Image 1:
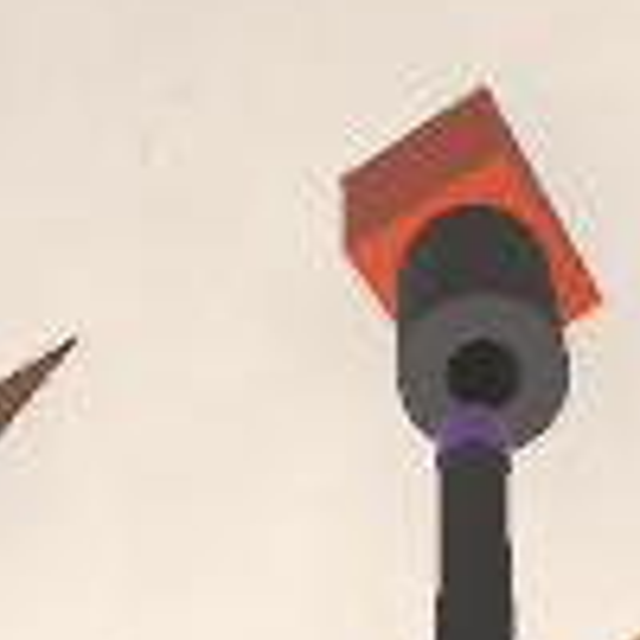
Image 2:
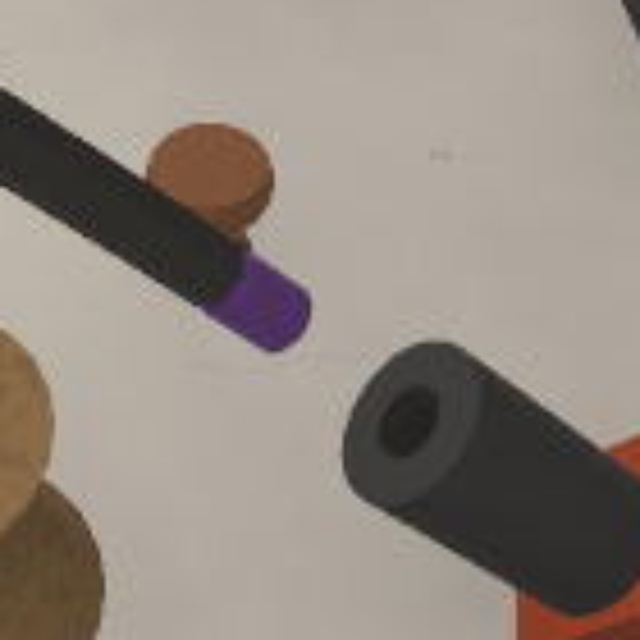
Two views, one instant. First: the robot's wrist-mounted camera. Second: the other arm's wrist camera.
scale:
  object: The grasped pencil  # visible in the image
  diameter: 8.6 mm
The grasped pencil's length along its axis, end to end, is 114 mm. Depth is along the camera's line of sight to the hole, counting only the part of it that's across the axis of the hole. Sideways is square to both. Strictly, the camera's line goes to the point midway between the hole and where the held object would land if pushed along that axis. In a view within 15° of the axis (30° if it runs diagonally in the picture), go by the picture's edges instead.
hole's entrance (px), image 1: (483, 375)
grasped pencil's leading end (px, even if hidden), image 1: (473, 434)
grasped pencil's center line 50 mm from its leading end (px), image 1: (476, 614)
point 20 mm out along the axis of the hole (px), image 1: (489, 435)
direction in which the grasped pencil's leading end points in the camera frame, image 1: [0.00, -0.31, 0.95]
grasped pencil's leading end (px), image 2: (289, 324)
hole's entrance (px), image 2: (408, 421)
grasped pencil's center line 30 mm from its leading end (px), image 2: (91, 194)
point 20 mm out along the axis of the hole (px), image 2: (295, 350)
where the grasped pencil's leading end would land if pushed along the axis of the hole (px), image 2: (422, 408)
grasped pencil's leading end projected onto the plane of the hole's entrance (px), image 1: (468, 366)
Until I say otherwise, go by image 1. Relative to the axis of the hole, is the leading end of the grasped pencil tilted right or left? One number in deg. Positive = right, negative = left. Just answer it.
1
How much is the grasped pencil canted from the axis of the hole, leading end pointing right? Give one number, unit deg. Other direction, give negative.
1
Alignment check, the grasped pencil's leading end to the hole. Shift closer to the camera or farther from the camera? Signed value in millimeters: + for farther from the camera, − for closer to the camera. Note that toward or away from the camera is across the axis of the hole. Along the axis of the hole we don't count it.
1.5
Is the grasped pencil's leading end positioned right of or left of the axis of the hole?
left
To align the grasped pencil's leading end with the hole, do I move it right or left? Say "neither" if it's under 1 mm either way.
right
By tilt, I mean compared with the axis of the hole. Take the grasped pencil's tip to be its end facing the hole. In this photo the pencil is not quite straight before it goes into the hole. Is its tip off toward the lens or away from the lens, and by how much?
Away from the lens, 2°
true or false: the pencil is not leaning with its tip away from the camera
false
